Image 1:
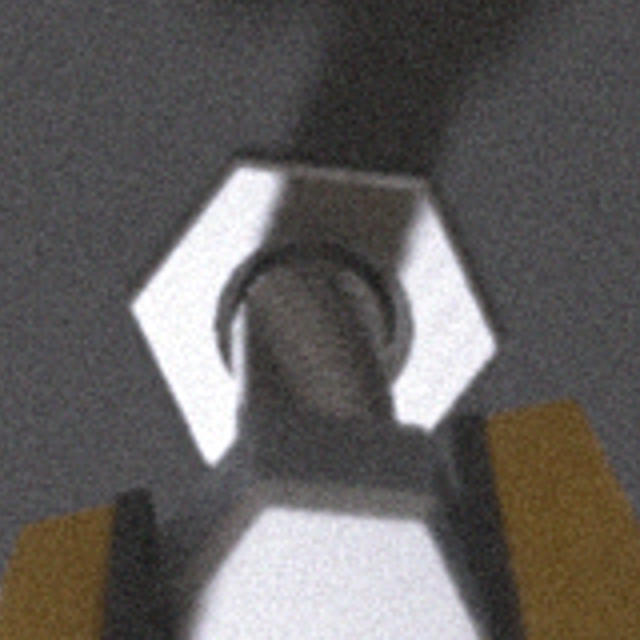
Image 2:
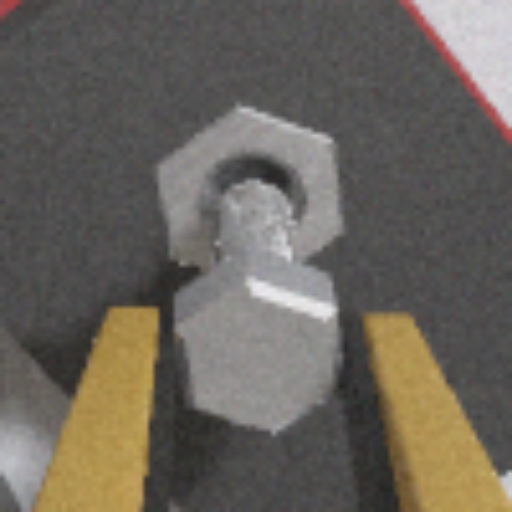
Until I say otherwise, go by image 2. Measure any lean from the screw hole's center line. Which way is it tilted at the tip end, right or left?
right
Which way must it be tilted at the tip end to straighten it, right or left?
left
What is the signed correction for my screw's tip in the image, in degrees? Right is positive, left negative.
-3°
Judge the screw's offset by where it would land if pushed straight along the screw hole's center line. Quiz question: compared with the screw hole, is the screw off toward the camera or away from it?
Away from it
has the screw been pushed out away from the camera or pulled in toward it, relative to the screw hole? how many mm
pushed out away from the camera, 0.8 mm
